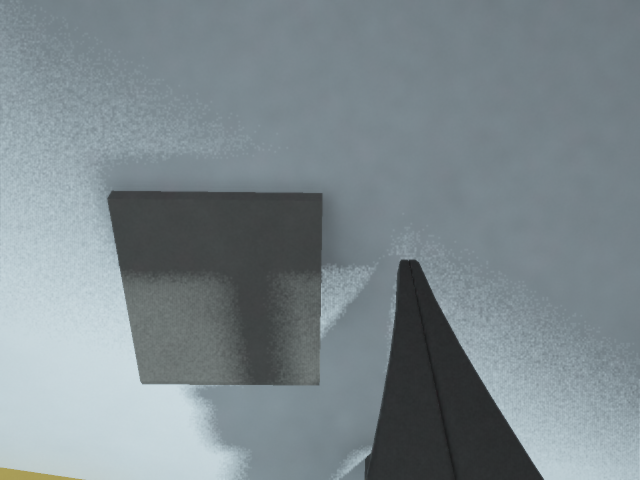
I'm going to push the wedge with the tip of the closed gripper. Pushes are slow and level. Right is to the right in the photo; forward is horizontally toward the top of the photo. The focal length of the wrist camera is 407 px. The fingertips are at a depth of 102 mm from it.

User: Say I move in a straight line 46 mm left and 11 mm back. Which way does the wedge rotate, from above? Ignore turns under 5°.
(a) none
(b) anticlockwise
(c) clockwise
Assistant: b

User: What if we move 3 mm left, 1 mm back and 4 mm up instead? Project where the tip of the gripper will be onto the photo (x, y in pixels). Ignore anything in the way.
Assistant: (397, 280)

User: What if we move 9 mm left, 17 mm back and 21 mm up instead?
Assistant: (373, 373)

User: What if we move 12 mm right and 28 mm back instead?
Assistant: (431, 326)

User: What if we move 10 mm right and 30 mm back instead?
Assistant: (424, 329)

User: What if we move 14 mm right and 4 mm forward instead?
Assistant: (468, 253)

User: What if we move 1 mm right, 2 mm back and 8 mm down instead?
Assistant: (404, 248)
